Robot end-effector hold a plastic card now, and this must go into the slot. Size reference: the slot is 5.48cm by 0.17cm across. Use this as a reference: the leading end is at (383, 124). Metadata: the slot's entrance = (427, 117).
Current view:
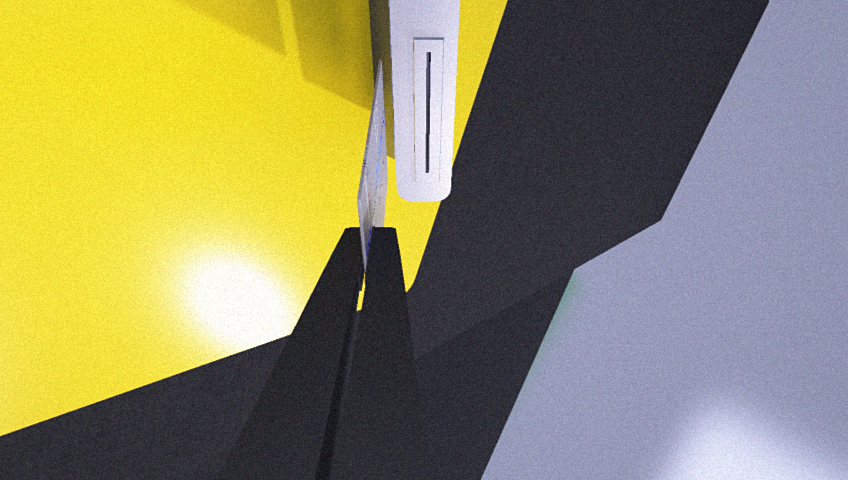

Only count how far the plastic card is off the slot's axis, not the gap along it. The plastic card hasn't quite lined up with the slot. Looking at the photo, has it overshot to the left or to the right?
It has overshot to the left.
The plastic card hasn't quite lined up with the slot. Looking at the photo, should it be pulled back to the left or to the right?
It should be pulled back to the right.
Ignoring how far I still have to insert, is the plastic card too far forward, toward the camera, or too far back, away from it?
It's too far back.
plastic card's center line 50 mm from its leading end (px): (375, 198)
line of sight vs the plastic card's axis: 29°
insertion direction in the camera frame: [0.00, -0.66, 0.75]
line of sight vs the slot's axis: 28°
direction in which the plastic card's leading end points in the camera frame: [0.00, -0.66, 0.75]
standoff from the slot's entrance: 3 mm
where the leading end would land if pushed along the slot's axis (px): (384, 120)
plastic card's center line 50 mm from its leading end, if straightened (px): (375, 198)
